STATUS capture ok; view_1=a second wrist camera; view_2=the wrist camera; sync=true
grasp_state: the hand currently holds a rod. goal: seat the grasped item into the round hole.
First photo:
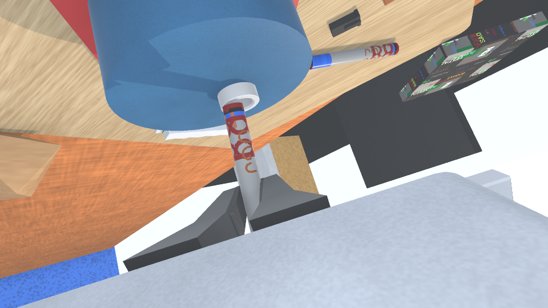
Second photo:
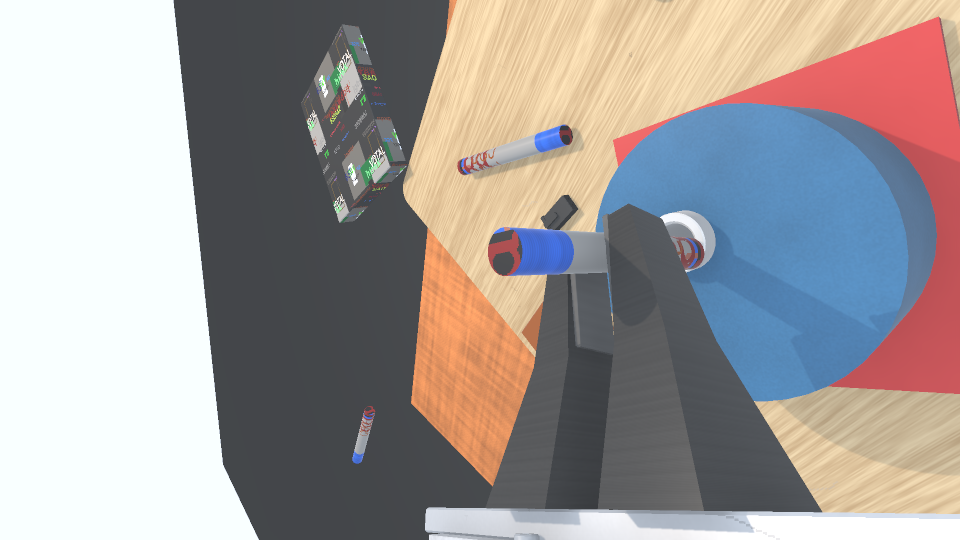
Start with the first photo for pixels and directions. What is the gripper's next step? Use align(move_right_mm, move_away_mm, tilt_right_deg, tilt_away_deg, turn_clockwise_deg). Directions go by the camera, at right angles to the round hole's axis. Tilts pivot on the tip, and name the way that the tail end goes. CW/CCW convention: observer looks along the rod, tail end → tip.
align(3.6, 3.9, 4, -9, 0)
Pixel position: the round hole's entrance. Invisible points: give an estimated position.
(240, 105)
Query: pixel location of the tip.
(232, 105)
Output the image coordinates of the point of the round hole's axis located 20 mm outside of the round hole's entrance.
(253, 145)
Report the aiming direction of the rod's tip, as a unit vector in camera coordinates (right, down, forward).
[-0.23, -0.97, 0.07]
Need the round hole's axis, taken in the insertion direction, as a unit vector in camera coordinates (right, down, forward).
[-0.30, -0.93, 0.21]
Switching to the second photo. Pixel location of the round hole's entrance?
(674, 243)
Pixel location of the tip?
(688, 253)
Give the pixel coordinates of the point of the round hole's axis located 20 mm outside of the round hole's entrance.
(637, 254)
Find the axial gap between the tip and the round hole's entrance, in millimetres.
1 mm
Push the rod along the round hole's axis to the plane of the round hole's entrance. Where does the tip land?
(689, 253)
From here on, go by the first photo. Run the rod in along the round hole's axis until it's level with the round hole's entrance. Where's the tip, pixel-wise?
(232, 104)
